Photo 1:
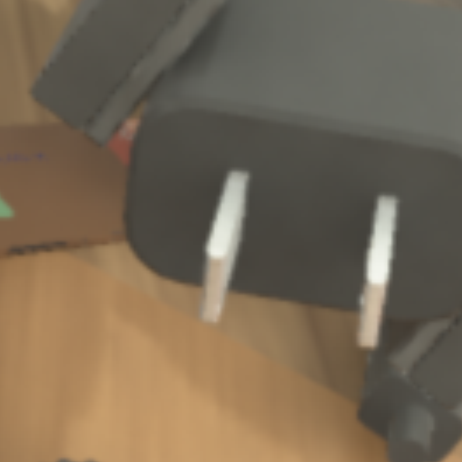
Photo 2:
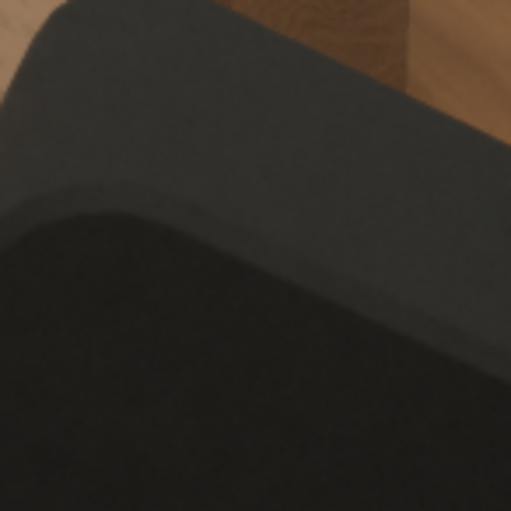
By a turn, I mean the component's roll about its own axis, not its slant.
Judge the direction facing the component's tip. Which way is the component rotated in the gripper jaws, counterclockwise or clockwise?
Counterclockwise

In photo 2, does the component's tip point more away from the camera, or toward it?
Away
